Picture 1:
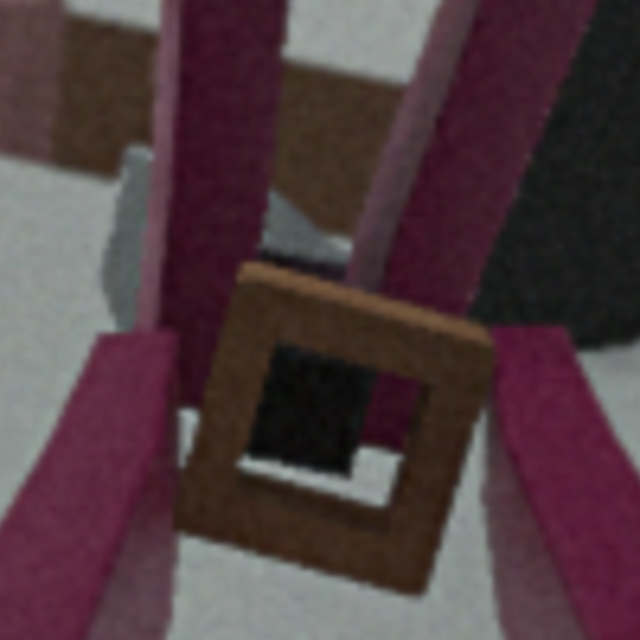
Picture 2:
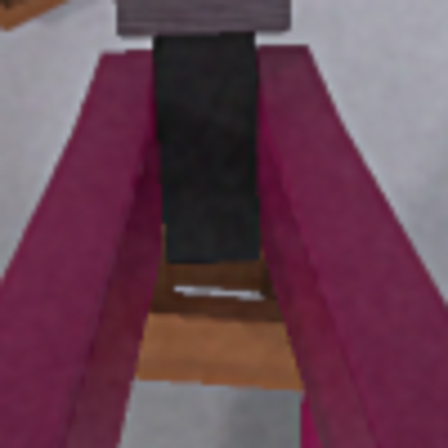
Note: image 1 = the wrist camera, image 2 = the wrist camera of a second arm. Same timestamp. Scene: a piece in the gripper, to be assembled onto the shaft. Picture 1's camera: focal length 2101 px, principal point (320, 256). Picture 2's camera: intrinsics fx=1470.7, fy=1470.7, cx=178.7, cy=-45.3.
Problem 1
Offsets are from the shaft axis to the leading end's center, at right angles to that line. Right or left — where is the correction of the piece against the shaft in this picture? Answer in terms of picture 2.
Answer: Left
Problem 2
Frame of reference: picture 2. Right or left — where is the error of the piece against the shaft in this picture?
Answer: Right
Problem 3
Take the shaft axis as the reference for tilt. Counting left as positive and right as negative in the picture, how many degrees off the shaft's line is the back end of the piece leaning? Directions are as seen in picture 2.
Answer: 10°
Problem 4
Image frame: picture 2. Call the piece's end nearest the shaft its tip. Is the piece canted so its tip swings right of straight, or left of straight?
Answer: Right
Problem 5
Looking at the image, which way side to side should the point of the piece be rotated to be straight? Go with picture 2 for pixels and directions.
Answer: Left
